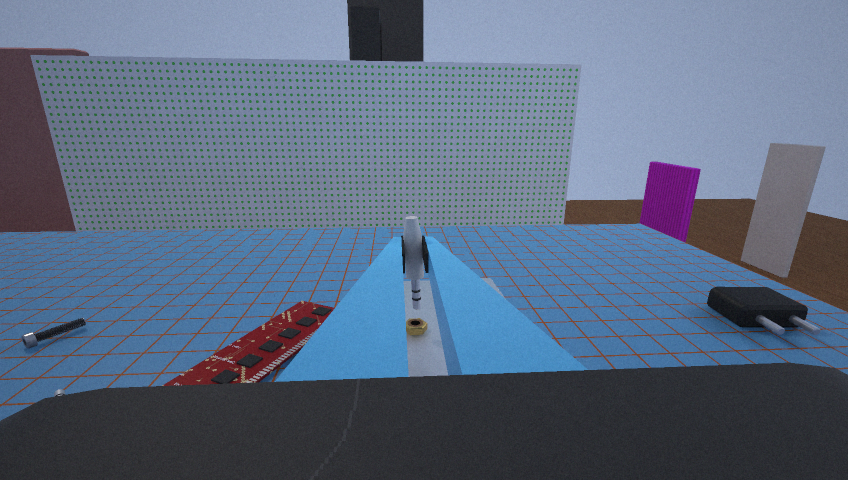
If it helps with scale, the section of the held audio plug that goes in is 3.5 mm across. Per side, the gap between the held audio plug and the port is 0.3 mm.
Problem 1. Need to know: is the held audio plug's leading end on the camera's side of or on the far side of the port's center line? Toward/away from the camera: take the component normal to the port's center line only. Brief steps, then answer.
Tip at (417, 308), port at (415, 323)
Gap along the axis ≈ 8.0 mm
Pushed straight in, it lands at (417, 326)
Its miss has a component of 3.0 px towards the camera
Scale that way ≈ 1.2 px/mm
Offset = 3.0 / 1.2 = 2.5 mm
=> camera's side
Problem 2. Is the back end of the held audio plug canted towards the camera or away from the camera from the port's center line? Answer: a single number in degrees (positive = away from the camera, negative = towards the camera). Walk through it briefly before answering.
If it were straight, the held audio plug would be seen about 63° from end-on
It's seen about 63° from end-on
Its back end leans 63 - 63 = 0°
=> 0
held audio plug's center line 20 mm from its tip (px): (414, 262)
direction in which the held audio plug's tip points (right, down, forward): [0.05, 0.95, 0.30]
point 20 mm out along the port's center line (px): (415, 278)
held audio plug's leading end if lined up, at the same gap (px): (415, 305)
